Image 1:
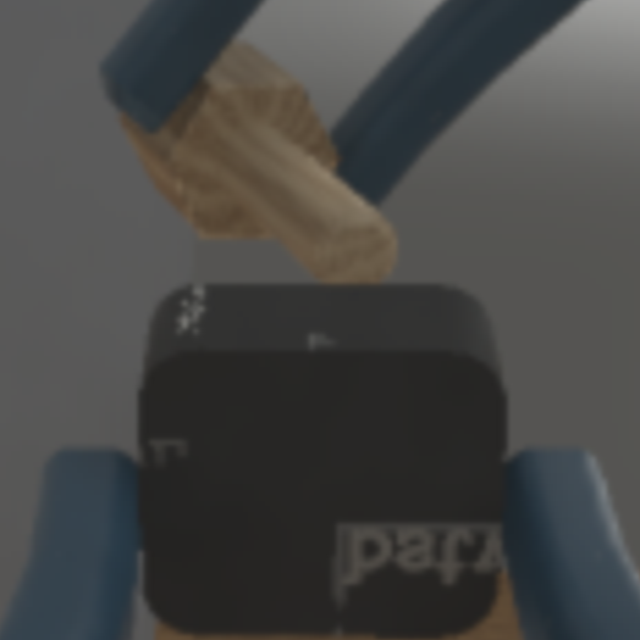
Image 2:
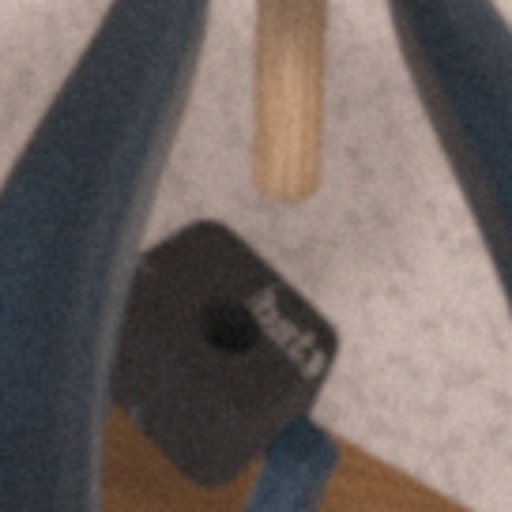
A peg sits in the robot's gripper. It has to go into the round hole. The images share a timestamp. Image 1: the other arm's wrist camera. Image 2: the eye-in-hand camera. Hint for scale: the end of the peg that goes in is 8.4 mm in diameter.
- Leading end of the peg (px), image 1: [359, 256]
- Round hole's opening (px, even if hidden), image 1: [347, 403]
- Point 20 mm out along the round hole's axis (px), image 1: [343, 317]
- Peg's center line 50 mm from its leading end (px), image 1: [204, 119]
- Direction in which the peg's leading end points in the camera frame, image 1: [0.30, 0.37, -0.88]
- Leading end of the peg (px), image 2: [286, 189]
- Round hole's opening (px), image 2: [229, 325]
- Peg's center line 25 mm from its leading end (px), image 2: [291, 9]
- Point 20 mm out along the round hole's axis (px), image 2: [266, 228]
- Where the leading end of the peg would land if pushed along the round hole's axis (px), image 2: [227, 341]
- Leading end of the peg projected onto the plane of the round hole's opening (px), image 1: [367, 380]
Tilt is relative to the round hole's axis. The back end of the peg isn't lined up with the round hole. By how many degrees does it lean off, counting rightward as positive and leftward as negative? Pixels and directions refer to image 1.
-19°
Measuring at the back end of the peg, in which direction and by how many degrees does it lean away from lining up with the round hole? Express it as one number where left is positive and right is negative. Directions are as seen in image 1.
+19°
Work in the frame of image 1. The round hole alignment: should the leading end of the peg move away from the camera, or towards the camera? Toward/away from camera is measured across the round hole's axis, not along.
Away
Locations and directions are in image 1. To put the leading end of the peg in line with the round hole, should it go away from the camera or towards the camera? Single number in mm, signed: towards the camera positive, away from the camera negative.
-1.9
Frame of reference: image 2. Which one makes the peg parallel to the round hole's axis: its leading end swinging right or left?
Left
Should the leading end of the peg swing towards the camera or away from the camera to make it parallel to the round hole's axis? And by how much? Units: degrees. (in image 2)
Away, 10 degrees
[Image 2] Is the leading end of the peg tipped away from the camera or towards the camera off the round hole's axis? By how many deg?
Towards, 10 degrees
